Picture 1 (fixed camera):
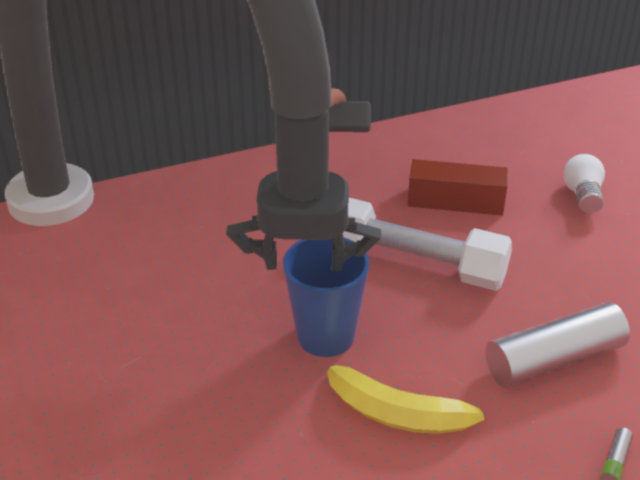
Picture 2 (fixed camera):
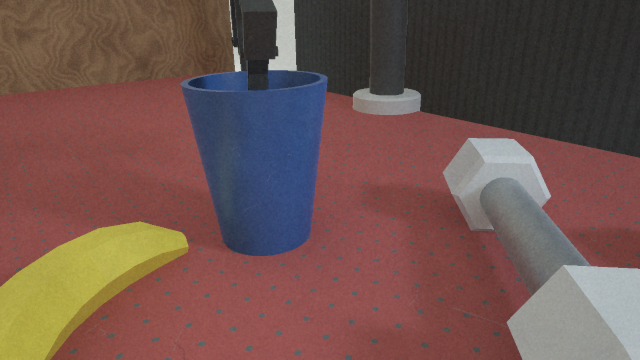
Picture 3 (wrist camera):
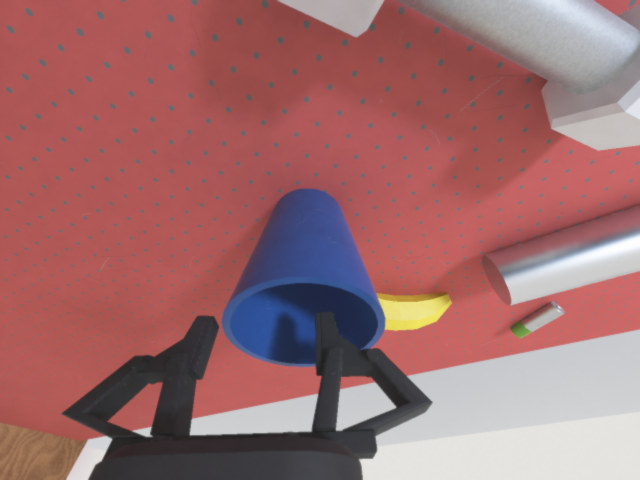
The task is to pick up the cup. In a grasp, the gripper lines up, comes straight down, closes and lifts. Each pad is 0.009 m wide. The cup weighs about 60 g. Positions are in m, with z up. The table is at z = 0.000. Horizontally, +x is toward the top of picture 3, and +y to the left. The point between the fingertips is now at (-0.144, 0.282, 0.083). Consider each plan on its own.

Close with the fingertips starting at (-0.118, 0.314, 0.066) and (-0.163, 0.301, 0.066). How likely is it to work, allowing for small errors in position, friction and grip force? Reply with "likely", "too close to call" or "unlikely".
unlikely

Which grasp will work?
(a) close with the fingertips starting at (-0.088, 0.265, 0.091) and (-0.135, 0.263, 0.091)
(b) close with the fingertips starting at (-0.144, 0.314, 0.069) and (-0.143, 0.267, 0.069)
(b)

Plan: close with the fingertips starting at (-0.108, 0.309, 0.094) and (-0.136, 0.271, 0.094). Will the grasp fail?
Yes

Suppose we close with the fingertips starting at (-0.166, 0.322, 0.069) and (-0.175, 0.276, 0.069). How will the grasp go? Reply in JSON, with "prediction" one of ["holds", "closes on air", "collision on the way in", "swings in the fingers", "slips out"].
{"prediction": "collision on the way in"}
